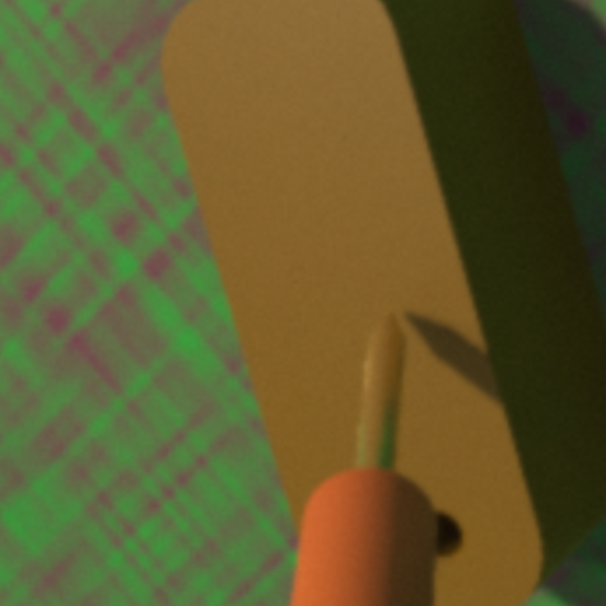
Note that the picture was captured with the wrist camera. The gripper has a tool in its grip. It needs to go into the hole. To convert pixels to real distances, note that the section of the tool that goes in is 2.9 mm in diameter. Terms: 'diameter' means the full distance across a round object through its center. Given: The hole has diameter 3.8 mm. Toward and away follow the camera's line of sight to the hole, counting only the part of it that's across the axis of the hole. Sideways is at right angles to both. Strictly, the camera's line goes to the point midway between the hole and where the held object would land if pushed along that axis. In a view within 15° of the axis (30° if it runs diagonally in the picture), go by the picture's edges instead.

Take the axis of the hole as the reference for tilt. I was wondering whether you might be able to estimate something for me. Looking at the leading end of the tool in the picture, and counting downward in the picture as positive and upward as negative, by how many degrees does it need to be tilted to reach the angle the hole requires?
+25°
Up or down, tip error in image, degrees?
Up 25°
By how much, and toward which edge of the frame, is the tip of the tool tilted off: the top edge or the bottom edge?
25° toward the top edge
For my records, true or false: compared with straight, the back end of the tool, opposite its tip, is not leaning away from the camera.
True
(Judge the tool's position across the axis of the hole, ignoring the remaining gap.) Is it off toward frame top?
Yes
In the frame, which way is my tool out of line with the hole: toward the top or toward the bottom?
top
